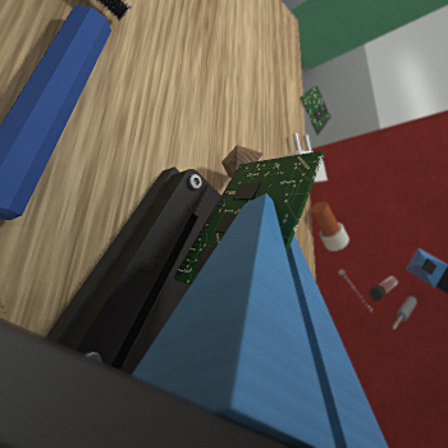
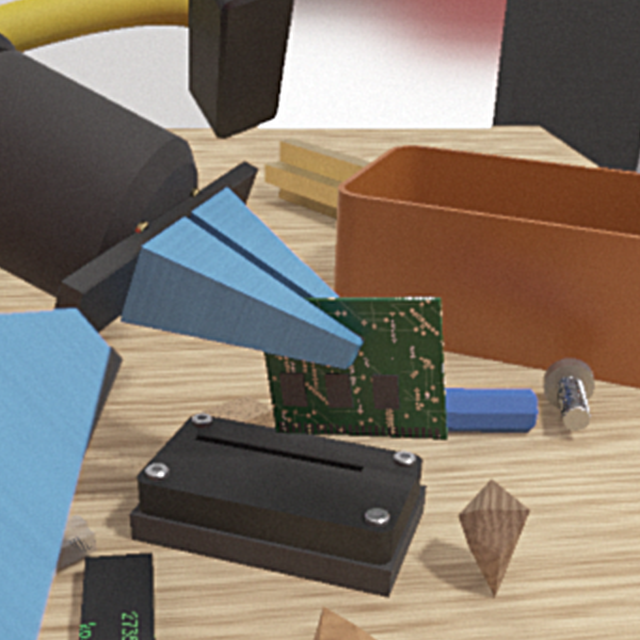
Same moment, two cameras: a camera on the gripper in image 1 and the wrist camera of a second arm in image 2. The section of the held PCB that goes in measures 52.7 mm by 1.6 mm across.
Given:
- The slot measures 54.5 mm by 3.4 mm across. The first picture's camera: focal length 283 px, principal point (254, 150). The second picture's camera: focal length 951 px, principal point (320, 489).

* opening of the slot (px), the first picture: (162, 278)
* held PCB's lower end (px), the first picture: (211, 214)
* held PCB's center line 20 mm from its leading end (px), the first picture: (246, 215)
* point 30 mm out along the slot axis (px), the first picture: (221, 280)
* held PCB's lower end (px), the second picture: (359, 435)
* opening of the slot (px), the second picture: (277, 452)
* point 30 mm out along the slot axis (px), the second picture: (277, 364)
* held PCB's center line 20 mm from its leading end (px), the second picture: (353, 373)
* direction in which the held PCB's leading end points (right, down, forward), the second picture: [0.11, 0.86, 0.50]
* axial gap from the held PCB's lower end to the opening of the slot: 11.1 mm
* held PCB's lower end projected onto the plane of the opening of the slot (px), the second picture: (357, 467)
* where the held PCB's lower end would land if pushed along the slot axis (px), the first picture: (193, 217)
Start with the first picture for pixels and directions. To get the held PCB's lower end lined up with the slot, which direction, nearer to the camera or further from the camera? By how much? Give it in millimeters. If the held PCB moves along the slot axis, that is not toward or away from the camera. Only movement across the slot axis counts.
14.4 mm nearer
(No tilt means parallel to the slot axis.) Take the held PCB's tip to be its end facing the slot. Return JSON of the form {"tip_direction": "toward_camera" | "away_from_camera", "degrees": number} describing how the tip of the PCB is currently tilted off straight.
{"tip_direction": "away_from_camera", "degrees": 5}
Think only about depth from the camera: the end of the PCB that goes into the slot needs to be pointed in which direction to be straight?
Toward the camera
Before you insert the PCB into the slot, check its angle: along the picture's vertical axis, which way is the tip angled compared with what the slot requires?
Up
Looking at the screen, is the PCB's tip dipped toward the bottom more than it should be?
No
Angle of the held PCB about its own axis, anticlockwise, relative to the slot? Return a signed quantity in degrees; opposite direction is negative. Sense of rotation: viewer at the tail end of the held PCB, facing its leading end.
0
